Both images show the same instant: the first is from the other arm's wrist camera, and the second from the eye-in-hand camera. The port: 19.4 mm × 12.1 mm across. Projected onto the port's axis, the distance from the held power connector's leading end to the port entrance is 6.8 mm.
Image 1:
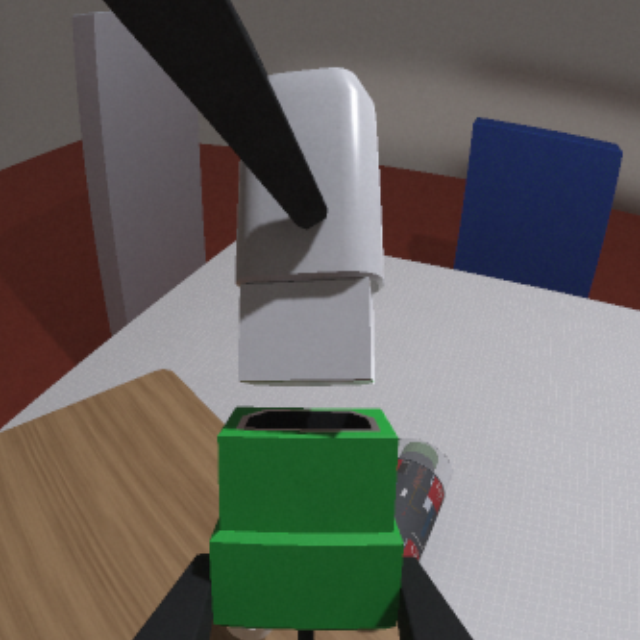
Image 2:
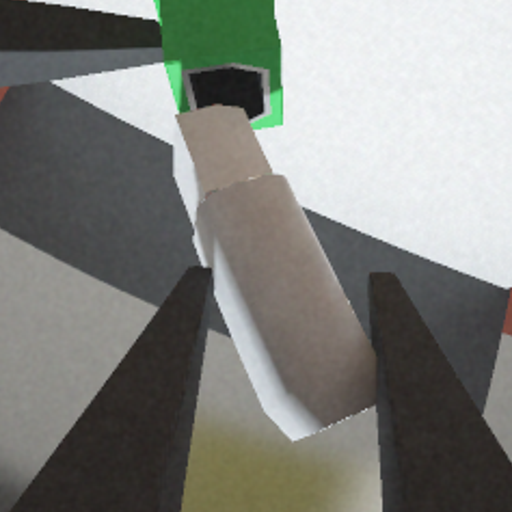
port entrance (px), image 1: (308, 420)
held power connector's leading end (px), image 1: (310, 384)
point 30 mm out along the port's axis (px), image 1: (310, 233)
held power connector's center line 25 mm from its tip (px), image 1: (310, 226)
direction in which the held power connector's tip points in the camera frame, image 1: [0.00, 0.98, -0.21]
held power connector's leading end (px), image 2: (206, 137)
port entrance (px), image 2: (229, 98)
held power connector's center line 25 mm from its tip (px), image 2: (262, 267)
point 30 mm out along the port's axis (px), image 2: (256, 261)
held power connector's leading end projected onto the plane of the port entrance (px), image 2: (202, 103)
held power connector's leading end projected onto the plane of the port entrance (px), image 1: (310, 427)
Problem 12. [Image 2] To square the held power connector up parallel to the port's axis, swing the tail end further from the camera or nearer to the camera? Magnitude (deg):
1° further
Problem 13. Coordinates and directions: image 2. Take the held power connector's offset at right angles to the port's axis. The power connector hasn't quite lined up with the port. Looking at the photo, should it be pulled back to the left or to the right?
It should be pulled back to the right.
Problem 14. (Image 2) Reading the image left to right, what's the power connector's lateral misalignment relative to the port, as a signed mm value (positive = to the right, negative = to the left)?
-5 mm
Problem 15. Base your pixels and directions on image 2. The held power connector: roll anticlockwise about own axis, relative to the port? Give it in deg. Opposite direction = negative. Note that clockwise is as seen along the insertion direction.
-11
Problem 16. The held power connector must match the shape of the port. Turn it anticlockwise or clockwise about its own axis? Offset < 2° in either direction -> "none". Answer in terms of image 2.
anticlockwise
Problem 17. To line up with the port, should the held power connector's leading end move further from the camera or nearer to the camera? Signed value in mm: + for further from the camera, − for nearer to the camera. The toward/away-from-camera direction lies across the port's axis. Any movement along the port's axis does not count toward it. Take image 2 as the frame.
0
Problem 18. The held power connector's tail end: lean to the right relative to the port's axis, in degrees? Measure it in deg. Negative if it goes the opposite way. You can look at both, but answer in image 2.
13
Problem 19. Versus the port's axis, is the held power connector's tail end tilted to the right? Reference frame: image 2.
yes
